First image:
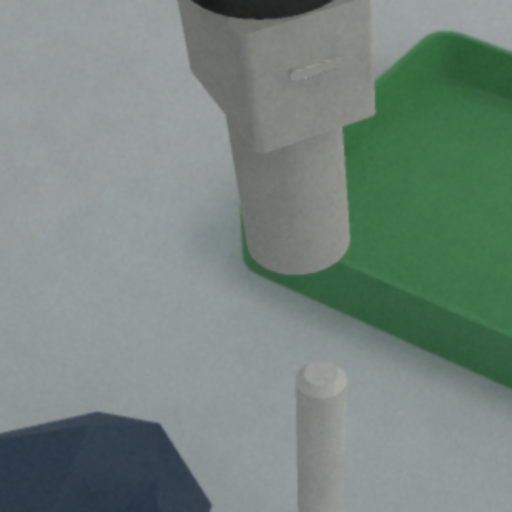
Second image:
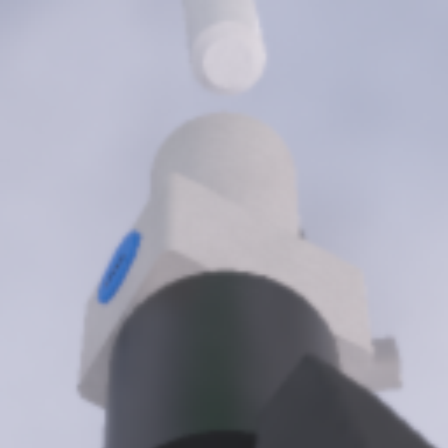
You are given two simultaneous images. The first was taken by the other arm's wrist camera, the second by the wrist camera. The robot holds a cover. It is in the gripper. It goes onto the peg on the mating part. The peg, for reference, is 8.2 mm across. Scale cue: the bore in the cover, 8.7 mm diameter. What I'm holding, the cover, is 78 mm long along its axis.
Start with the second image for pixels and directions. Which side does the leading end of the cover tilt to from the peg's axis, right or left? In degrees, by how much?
right, 3 degrees
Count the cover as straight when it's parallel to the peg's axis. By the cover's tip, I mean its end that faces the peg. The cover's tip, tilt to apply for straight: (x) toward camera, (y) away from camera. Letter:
y
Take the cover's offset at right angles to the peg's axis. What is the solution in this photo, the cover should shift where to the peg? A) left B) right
B
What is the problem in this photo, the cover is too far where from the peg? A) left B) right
A
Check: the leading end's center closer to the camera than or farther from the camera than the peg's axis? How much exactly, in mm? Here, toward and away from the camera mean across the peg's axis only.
farther, 2.4 mm
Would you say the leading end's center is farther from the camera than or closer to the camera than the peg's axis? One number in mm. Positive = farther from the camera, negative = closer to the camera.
2.4
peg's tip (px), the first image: (321, 373)
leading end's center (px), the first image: (298, 240)
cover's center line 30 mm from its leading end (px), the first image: (275, 41)
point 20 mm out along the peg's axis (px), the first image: (321, 276)
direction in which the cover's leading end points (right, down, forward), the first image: [0.00, 0.59, 0.81]
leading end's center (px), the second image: (222, 179)
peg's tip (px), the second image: (228, 62)
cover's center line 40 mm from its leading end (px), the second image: (224, 384)
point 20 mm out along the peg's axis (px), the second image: (238, 126)
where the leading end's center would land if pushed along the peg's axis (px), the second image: (209, 88)
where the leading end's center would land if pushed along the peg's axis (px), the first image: (301, 378)
